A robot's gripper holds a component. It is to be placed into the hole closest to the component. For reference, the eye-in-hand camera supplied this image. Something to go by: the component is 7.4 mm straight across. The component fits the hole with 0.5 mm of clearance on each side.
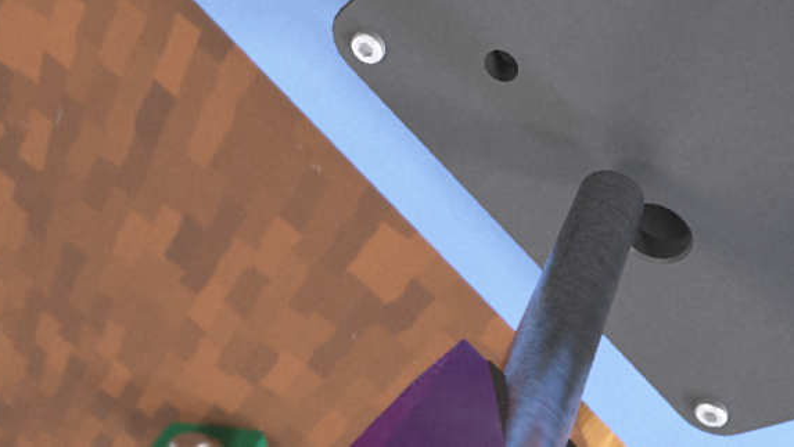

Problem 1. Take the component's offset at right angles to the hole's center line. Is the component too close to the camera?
Yes.
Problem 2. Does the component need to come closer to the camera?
No.
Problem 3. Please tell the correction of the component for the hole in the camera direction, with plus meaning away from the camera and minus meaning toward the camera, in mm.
+6.6 mm
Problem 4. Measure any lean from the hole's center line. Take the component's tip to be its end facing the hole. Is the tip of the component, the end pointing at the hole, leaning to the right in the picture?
No
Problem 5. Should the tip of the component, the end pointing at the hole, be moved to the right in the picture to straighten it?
Yes
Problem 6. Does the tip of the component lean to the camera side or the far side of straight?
It leans to the far side, by 4.0°.
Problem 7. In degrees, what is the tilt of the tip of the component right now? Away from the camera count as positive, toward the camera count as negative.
+4.0°
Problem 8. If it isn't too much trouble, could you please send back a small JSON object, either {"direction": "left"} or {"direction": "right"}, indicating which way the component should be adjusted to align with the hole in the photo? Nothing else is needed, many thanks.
{"direction": "right"}
